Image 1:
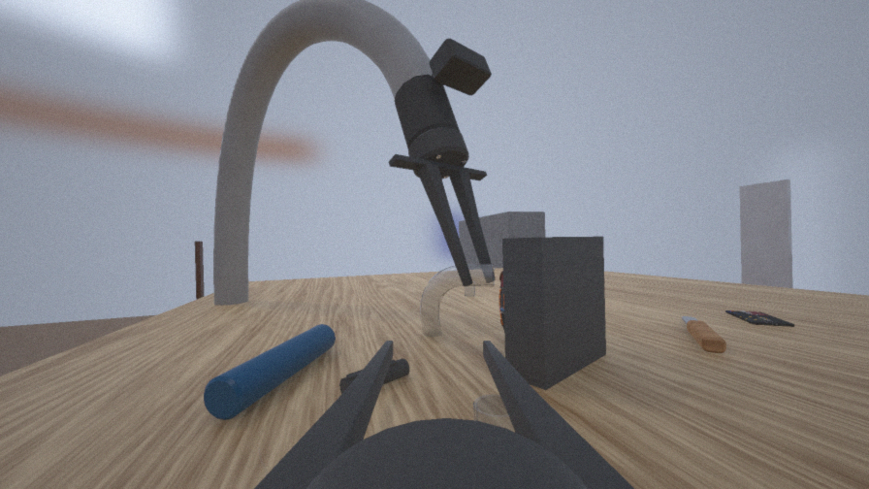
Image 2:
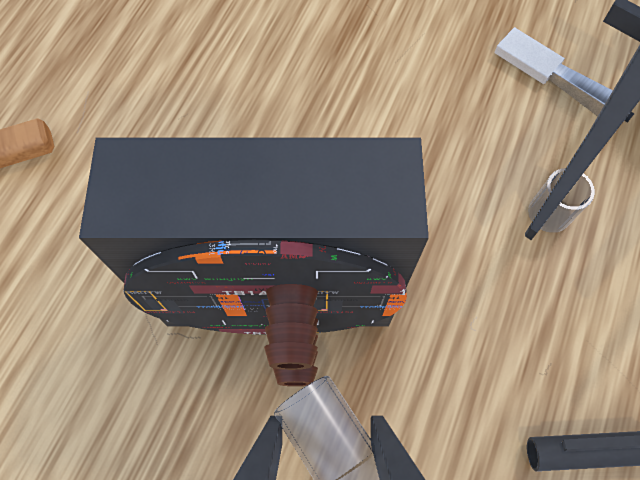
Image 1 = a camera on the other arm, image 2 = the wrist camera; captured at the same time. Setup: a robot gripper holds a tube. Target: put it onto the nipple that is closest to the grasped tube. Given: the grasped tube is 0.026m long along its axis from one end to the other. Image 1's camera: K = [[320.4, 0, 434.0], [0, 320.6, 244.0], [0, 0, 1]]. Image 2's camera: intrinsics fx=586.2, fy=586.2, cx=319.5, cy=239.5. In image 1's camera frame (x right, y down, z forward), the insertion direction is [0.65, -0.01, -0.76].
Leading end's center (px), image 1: (493, 275)
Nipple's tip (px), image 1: (504, 277)
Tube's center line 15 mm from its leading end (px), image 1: (477, 275)
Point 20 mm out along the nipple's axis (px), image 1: (486, 276)
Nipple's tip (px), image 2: (290, 366)
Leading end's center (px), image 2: (301, 394)
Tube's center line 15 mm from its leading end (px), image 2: (328, 437)
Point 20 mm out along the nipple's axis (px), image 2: (289, 433)
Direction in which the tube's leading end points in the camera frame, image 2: [-0.55, -0.77, 0.32]
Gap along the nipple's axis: 0.0089 m
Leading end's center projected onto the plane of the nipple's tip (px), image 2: (301, 365)
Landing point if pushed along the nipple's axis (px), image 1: (501, 276)

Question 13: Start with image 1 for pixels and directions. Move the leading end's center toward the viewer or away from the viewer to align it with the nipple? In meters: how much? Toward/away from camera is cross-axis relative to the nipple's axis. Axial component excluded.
0.0038 m away

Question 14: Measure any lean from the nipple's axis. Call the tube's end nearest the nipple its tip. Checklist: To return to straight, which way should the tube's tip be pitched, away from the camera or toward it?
The tip should be pitched 33.2° toward the camera.

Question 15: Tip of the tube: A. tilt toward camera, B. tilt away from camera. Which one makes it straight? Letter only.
A

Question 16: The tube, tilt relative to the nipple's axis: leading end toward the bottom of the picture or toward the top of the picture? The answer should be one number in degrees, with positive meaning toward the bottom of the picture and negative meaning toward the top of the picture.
-3.8

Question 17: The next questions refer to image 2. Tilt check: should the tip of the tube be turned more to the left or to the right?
right

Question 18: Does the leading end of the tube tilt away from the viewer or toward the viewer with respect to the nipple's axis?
Away

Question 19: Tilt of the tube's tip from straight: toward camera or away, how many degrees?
Away, 2.0°
